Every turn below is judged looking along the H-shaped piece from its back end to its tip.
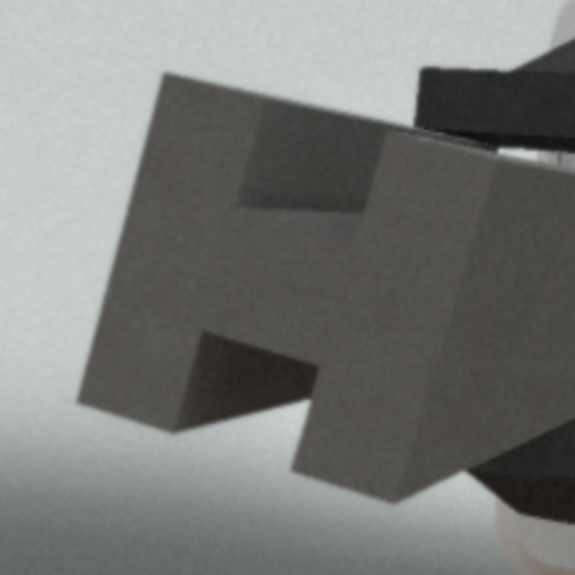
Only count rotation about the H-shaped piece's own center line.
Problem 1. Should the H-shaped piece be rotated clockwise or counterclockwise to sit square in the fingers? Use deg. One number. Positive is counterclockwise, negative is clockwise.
-11

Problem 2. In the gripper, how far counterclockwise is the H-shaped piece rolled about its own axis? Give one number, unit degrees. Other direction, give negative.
11
